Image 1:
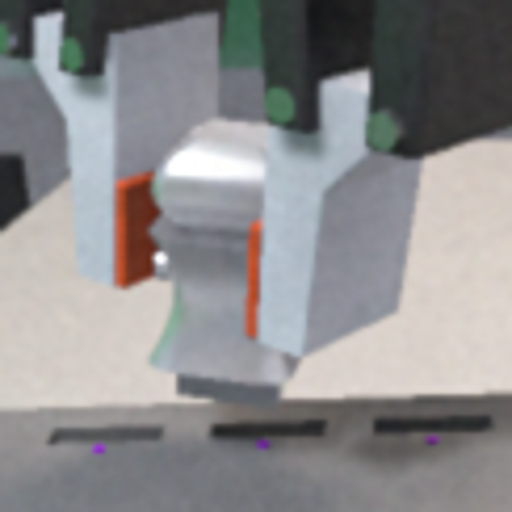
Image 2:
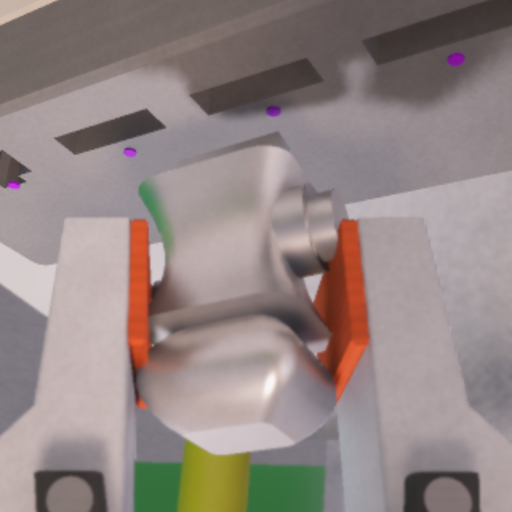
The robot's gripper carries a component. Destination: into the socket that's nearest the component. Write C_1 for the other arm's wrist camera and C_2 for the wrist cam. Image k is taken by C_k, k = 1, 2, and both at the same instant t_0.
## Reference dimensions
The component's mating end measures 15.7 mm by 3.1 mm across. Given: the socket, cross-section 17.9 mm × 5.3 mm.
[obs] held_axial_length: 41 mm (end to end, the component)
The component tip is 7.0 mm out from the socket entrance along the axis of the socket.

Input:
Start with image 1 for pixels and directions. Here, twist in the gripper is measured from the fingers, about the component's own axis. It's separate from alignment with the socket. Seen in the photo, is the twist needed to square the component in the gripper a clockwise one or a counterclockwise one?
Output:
It's a clockwise twist.

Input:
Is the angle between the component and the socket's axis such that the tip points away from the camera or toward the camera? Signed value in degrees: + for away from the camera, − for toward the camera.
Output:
2

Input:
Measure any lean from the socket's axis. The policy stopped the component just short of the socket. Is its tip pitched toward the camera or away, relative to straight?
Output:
Its tip is pitched away from the camera.

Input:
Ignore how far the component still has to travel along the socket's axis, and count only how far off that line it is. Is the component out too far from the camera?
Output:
No

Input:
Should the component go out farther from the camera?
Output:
Yes

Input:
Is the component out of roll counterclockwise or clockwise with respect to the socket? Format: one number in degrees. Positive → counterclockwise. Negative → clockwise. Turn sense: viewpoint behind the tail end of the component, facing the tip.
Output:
-7

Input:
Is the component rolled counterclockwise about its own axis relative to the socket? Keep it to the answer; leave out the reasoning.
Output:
No

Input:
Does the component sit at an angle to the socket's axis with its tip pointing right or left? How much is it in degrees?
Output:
7° left

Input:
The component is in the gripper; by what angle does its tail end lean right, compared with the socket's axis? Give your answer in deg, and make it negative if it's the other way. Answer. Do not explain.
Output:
7
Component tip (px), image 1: (228,398)
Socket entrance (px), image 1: (267,429)
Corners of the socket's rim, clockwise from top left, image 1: (211,423), (327,420), (324,435), (206,439)
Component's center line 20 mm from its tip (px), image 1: (232,273)
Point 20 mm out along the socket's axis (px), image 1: (255,307)
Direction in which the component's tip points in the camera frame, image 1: [-0.05, 0.87, 0.49]
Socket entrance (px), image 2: (254,88)
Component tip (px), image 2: (230,152)
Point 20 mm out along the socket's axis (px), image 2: (242,219)
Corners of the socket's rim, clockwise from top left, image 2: (188,95), (306,57), (324,81), (208,115)
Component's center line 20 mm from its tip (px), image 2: (234,281)
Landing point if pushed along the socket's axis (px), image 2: (235,109)
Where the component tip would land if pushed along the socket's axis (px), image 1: (233,439)

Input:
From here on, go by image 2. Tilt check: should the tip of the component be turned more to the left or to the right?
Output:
right

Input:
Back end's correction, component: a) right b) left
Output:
b
